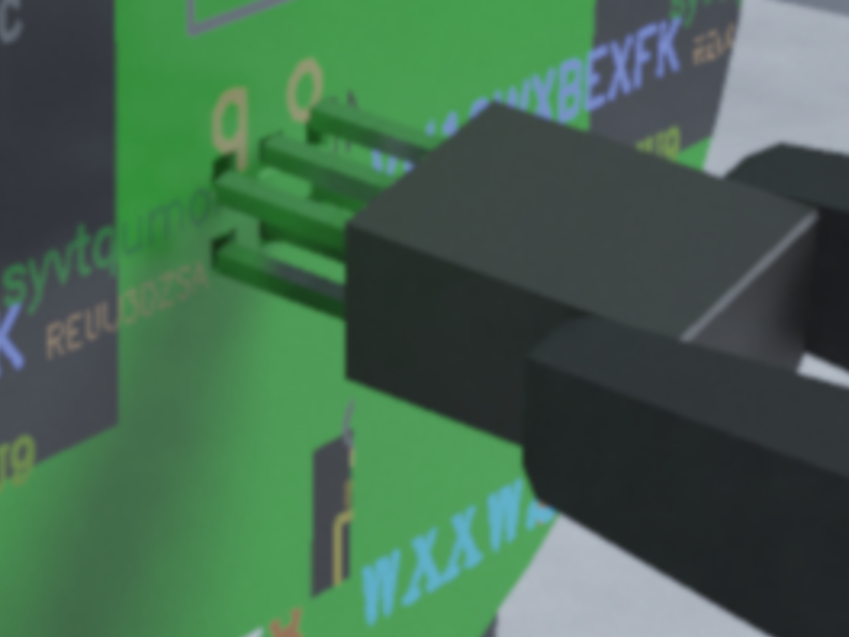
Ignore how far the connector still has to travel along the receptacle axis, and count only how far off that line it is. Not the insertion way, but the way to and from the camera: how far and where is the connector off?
4 mm too close to the camera
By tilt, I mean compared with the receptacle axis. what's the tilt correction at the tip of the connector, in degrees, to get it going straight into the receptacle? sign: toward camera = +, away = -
-4.1°
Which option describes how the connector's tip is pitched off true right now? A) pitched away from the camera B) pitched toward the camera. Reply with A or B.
B
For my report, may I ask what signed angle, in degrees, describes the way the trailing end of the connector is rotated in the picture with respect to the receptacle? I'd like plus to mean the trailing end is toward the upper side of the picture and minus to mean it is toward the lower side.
-6.1°
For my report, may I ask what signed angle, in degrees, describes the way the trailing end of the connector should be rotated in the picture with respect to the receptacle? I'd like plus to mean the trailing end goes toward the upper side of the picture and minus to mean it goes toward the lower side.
+6.1°
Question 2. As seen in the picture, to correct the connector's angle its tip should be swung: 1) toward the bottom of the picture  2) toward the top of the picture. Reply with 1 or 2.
1
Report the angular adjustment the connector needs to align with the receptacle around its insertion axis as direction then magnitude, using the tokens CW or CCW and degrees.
CW 12.8
